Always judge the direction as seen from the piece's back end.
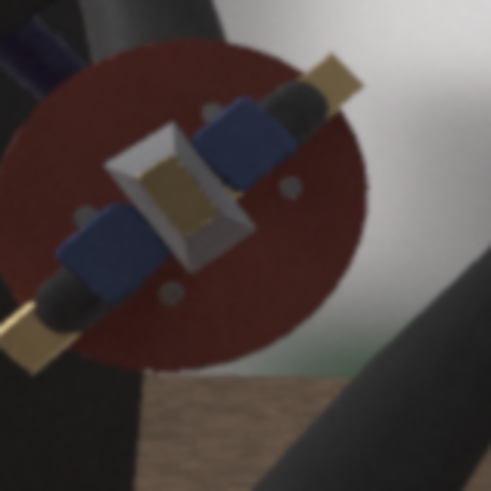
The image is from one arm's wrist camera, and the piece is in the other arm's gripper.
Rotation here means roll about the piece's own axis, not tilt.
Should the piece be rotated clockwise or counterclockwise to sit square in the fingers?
Clockwise
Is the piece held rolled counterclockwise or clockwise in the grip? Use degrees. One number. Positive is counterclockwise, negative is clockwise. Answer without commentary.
+8
